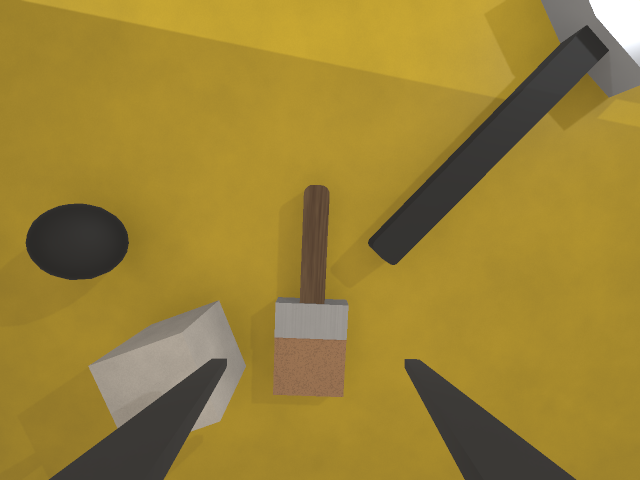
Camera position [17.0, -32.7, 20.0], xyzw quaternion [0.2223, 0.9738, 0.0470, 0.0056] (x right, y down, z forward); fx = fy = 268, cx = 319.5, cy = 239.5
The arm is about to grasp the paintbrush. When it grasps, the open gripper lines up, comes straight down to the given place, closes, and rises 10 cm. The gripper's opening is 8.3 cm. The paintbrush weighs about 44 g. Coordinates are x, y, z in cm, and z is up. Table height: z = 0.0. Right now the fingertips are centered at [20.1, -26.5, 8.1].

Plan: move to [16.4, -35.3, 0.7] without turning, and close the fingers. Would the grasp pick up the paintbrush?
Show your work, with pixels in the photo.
Open fingertips: [250, 176] and [367, 177]
Their height above the table: 0.7 cm
Way in: clear.
Between the pads: nothing. They close 0.4 cm to the side of it.
Answer: No
